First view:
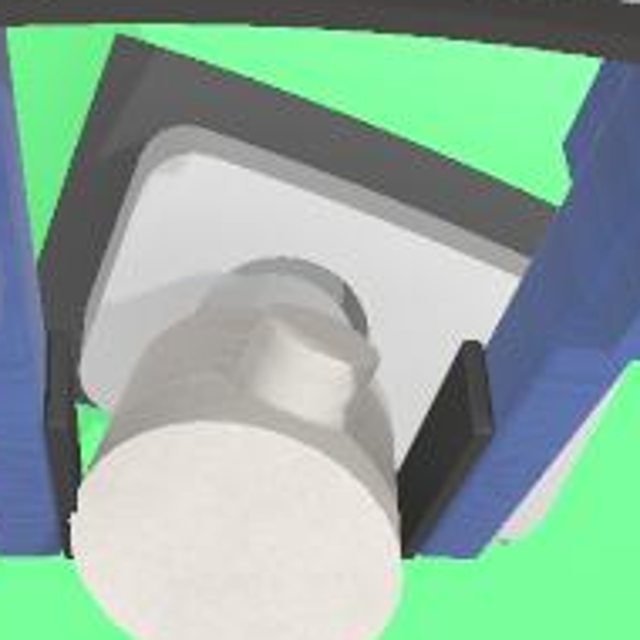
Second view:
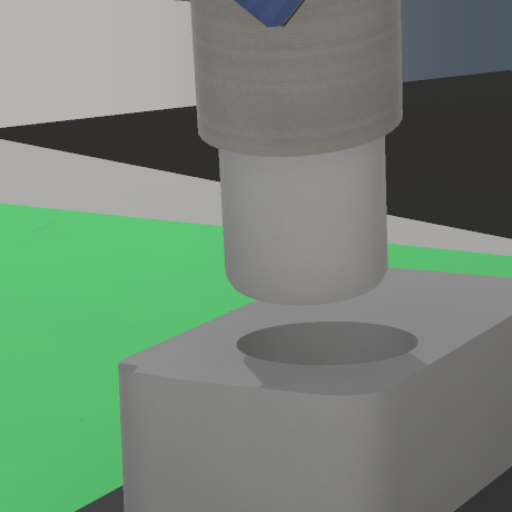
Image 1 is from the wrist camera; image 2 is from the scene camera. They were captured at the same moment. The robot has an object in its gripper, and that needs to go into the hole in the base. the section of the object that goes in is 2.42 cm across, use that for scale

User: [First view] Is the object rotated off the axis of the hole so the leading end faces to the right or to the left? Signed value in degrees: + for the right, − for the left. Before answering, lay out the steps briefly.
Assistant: Leading end at (271, 352)
50 mm back along its center line: (242, 519)
If it were straight, that would be at (322, 522)
The difference has a component of 75.7 px to the left
At about 9.62 px/mm, that's 75.7 / 9.62 = 7.9 mm
Its rear end leans asin(7.9 / 50) = 9° that way, so its leading end points to the right
Answer: 9
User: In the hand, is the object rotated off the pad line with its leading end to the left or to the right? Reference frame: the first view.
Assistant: right
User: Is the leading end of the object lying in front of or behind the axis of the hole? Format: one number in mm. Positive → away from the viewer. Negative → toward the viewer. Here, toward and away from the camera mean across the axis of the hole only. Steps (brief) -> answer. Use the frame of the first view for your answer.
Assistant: The first view: leading end at (271, 352), hole at (279, 343)
The second view: leading end at (307, 275), hole at (327, 342)
Let g be the gap along the axis, d the offset away from the first view's camera, and s the offset to the right in the first view
s ≈ -1.4 mm
In the first view it looks 0.9 mm out along the axis: 0.36 g + 0.93 d + 0.01 s = 0.9
In the second view it looks 10.0 mm out along the axis: 0.97 g + 0.05 d + 0.23 s = 10.0
Solving: g = 10.8 mm, d = -3.2 mm
Answer: -3.2
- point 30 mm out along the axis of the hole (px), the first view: (305, 424)
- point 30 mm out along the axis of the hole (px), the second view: (324, 145)
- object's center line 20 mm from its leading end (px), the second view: (302, 147)
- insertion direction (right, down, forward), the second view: [0.01, 0.97, 0.24]
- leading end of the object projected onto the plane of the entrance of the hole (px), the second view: (308, 346)
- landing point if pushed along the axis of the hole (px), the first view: (264, 326)
